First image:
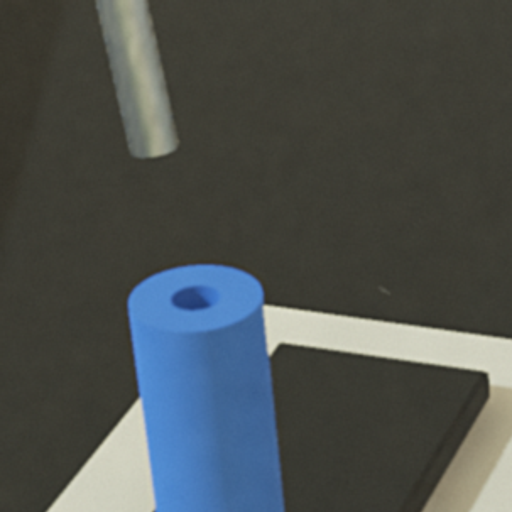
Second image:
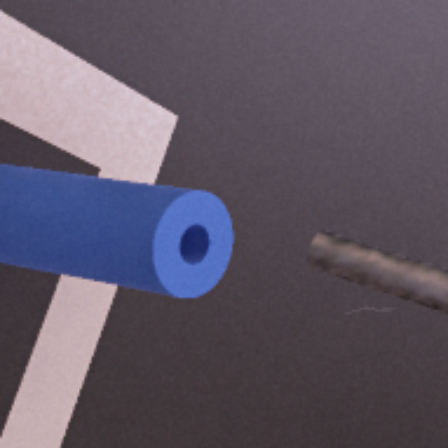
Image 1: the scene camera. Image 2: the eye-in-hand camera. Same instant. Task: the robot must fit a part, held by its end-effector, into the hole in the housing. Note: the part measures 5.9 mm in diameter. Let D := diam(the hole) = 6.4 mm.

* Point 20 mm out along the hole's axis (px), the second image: (294, 260)
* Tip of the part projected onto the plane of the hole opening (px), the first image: (173, 306)
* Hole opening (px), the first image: (195, 298)
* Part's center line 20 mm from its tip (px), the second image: (436, 287)
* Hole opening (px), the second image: (194, 244)
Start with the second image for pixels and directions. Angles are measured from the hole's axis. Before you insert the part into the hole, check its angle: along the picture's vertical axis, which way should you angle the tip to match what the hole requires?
Down
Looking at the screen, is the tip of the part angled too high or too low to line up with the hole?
Too high
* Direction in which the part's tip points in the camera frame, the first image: [0.12, 0.90, 0.41]
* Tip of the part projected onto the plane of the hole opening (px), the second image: (207, 232)
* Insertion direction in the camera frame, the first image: [-0.01, 0.84, 0.54]
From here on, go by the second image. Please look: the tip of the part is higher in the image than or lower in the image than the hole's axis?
Higher
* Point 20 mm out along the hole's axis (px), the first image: (179, 158)
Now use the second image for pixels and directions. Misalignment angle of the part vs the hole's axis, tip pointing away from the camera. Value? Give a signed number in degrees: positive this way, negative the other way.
-8
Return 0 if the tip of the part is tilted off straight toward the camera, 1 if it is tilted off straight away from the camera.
0
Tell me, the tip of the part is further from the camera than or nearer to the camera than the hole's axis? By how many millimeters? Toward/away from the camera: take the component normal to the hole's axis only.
Further, 2 mm
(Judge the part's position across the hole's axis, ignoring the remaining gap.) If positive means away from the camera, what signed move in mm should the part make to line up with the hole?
-2 mm
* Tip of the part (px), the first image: (154, 149)
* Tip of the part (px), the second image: (319, 249)
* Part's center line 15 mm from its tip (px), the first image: (128, 31)
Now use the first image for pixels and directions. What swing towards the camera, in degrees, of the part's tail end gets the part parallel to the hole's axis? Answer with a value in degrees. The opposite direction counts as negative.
10
